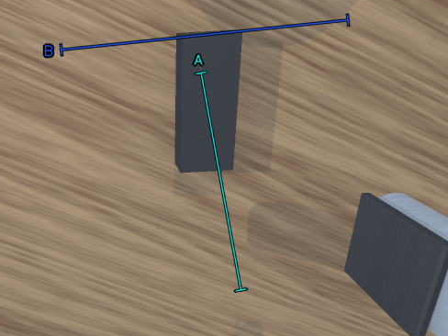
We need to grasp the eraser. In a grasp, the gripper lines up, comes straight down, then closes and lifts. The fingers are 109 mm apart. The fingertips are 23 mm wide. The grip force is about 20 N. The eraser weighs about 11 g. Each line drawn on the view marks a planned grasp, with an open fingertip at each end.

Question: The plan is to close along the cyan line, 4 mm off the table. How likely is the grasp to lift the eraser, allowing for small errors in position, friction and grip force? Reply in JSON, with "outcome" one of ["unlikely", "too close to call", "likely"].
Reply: {"outcome": "unlikely"}
